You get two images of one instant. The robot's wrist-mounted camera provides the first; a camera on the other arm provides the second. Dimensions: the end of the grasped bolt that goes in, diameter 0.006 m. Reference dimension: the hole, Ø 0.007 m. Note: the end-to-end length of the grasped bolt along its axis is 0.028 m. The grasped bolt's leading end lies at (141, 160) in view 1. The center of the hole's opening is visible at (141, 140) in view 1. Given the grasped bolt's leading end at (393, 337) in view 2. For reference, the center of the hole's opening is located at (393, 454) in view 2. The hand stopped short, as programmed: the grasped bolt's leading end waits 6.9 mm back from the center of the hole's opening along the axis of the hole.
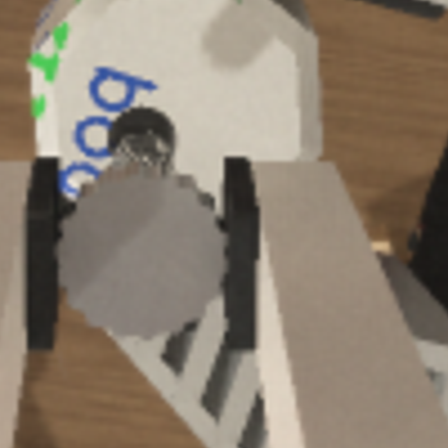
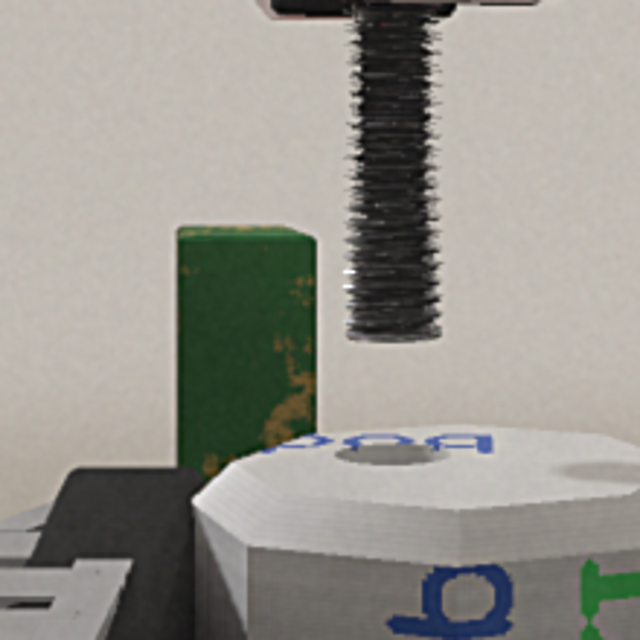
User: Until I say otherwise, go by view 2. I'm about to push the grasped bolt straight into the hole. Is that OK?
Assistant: Yes. It's lined up and straight, so guide it straight in.
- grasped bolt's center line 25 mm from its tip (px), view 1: (141, 245)
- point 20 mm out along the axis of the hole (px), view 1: (141, 202)
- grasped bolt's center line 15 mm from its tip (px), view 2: (393, 83)
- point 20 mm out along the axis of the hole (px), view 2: (393, 115)
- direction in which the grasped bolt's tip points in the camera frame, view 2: [0.00, 1.00, 0.00]
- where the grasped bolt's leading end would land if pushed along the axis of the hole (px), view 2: (393, 454)
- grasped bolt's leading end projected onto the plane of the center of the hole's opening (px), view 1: (141, 140)

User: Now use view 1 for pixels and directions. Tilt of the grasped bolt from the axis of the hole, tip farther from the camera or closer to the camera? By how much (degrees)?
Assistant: 0°

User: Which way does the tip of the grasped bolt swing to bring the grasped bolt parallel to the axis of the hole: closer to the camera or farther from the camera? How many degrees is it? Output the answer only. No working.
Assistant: 0°
